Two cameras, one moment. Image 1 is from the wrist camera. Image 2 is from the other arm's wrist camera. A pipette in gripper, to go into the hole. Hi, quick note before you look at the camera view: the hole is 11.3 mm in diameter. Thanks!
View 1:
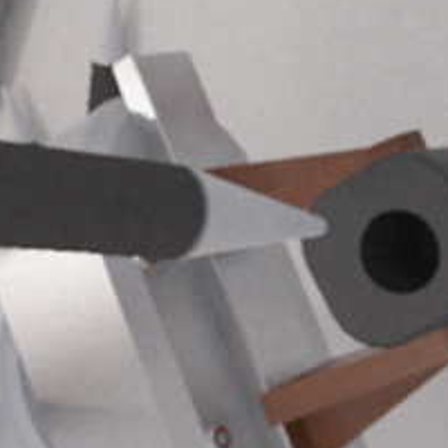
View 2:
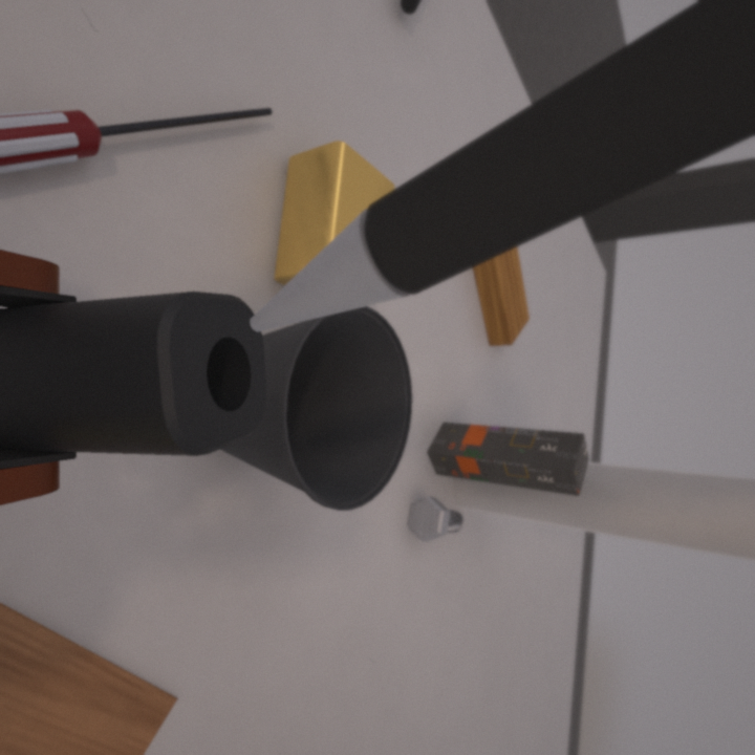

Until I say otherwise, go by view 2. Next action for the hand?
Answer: Tilt the pipette's back end 17.5° toward the bottom of the picture and 14.5° further from the camera, pivoting on its tip. Shift the pipette 6.9 mm toward the bottom of the picture and 4.9 mm further from the camera. Then push it straight in.
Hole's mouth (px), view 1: [399, 251]
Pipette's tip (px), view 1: [320, 226]
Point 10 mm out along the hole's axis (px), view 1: [369, 261]
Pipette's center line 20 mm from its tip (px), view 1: [197, 214]
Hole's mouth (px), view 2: [230, 374]
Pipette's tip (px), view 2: [256, 324]
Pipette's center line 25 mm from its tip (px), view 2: [408, 242]
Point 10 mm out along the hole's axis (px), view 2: [289, 372]
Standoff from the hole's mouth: 7.9 mm
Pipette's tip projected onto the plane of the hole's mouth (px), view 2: [206, 327]
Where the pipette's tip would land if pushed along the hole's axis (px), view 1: [345, 220]

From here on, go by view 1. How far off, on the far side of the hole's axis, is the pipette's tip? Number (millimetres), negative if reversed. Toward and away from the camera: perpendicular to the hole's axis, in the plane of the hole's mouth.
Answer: 6.2

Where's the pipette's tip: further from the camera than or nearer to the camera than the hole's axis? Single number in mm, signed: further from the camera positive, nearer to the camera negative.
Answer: 6.2

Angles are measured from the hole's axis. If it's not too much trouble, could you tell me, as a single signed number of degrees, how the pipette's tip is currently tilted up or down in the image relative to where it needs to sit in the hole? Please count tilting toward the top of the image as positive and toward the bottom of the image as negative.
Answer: -14.4°

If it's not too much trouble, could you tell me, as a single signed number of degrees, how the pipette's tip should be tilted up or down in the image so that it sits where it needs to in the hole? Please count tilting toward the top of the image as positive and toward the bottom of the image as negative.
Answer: +14.4°
